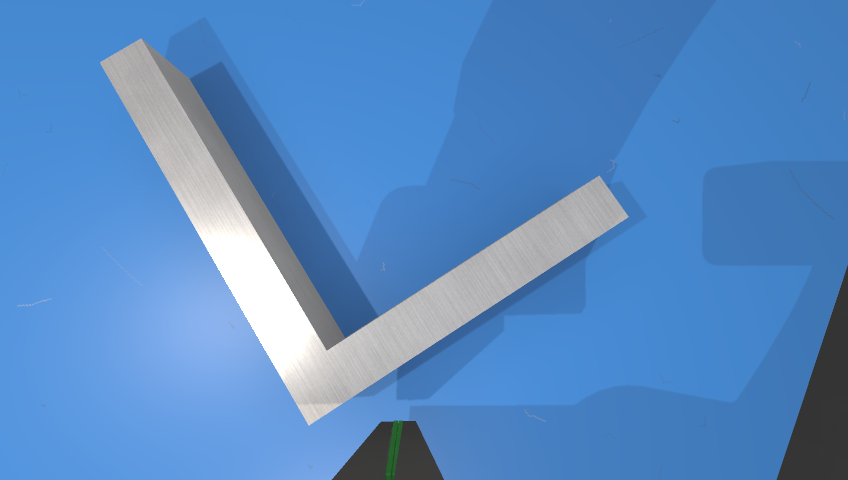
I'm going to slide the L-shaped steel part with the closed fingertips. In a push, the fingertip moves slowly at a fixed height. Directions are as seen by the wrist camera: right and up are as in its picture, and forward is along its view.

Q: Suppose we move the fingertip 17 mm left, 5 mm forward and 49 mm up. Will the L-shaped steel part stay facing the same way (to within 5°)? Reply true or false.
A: true
